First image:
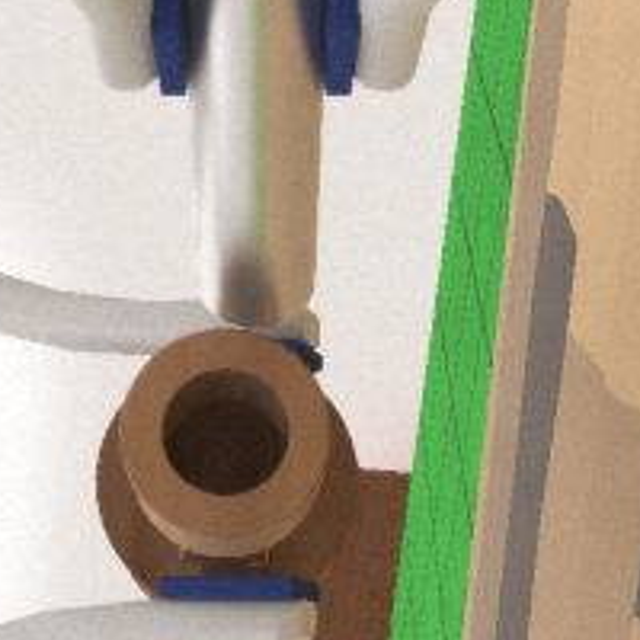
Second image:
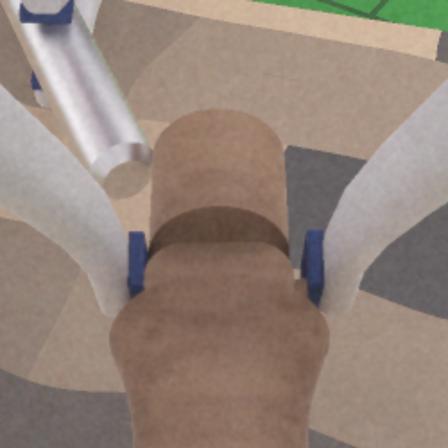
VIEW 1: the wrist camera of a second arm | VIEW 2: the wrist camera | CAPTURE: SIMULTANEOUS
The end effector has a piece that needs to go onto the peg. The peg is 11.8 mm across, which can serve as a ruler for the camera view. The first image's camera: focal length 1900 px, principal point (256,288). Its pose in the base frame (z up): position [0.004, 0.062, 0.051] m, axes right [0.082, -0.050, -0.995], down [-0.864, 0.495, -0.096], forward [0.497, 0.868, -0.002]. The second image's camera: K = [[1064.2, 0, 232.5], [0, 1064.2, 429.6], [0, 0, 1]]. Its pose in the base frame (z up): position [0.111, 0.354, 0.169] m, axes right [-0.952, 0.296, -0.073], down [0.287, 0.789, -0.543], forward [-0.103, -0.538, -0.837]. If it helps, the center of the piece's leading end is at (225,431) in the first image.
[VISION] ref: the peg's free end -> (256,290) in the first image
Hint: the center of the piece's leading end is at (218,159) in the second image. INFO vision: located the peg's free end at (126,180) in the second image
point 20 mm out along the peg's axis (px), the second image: (172,270)
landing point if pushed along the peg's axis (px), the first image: (224,410)
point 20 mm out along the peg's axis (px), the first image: (256,397)

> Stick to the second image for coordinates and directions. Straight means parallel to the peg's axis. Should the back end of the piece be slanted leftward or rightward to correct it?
It should be slanted rightward.
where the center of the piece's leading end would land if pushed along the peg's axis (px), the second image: (209,142)
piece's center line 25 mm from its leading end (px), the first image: (226,466)

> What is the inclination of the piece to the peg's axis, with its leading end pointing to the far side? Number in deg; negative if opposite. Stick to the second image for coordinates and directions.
8

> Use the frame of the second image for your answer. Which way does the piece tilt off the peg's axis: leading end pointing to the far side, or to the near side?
far side
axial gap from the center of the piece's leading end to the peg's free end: 3.9 mm

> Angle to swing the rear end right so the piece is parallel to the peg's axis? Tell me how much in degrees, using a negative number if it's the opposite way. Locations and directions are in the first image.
0
